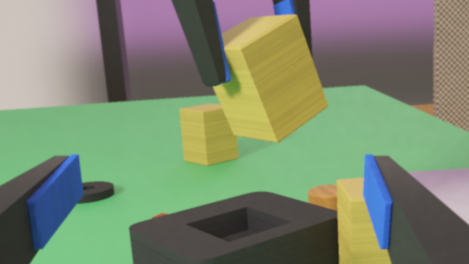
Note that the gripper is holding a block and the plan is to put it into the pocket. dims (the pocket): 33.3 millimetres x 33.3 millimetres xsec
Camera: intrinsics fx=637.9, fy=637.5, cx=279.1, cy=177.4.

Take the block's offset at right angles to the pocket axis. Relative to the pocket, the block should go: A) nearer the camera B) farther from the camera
A
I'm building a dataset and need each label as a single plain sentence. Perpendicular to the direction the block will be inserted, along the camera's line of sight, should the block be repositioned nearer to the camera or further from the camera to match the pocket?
It should be repositioned nearer to the camera.
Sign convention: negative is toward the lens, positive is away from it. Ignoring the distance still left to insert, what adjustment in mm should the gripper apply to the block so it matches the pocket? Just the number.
-15
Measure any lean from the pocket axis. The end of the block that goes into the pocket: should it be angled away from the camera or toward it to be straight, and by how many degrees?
Toward the camera, 13°
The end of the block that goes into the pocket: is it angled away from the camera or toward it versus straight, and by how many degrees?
Away from the camera, 13°
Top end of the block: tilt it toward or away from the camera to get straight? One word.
away
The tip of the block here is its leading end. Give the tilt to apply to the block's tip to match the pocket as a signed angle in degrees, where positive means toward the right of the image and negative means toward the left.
-17°
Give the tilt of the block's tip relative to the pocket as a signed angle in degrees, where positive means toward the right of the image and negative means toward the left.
+17°
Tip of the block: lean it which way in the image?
Left
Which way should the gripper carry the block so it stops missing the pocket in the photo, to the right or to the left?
It should carry it to the left.
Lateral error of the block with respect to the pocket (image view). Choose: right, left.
Right
